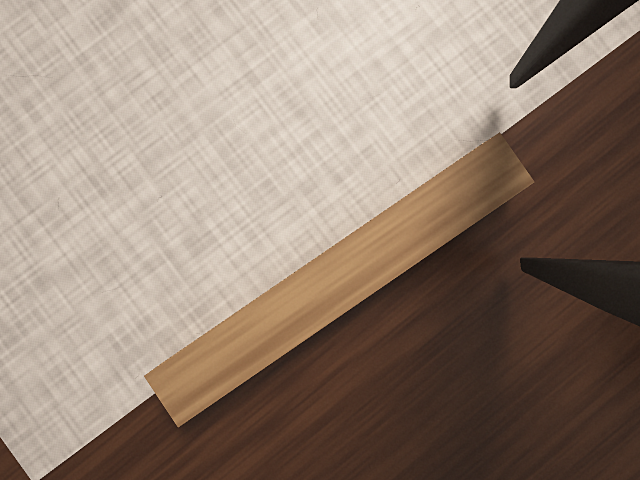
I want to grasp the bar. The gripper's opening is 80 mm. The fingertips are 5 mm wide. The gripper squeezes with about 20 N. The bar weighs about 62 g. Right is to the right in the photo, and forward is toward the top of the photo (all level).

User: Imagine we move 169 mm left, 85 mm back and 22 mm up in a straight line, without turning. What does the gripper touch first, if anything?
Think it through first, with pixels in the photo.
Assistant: Path of the gripper's tip: [518, 172] to [133, 371]
Height above the table: 13 mm to 36 mm
Nothing is in the way.
Answer: Nothing
